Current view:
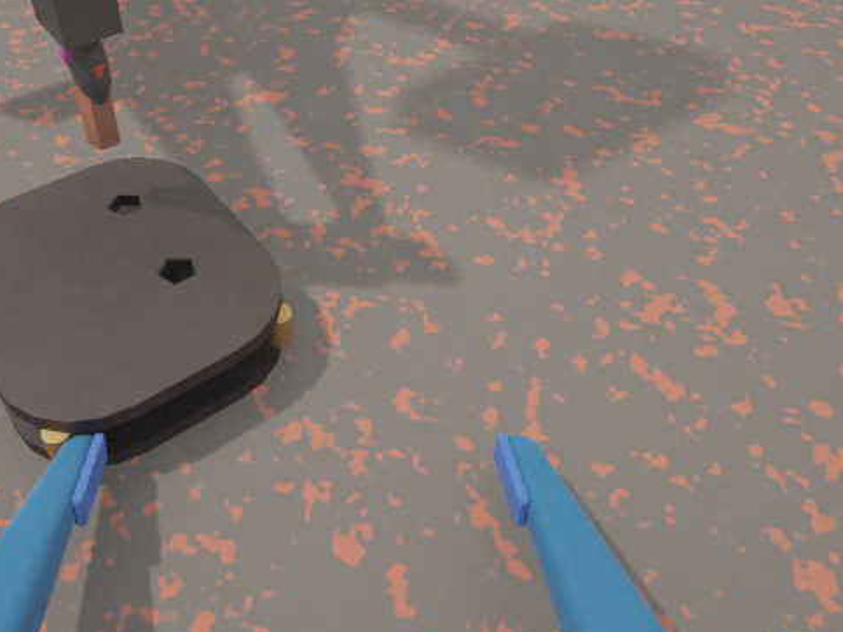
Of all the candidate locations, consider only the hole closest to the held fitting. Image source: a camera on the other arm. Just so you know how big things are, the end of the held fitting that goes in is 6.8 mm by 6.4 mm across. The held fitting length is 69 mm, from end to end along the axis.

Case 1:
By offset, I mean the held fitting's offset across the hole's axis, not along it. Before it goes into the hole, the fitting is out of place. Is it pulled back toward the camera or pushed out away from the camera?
Pushed out
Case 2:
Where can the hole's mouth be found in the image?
(125, 203)
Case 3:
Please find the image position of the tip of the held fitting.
(105, 140)
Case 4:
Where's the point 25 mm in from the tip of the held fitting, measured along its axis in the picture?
(79, 28)
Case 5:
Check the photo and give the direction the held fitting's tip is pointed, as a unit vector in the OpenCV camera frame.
[0.02, 0.73, 0.68]
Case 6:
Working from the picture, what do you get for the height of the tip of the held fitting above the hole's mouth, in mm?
14.3 mm
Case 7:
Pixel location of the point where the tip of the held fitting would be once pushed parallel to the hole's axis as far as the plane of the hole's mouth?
(118, 194)
